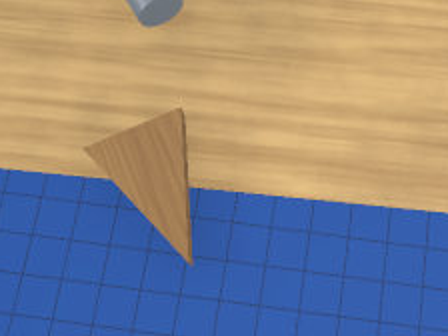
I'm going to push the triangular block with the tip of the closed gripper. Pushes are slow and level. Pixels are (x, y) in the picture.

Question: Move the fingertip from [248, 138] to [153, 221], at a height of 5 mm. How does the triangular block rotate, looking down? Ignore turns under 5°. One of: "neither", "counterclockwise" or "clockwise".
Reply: clockwise
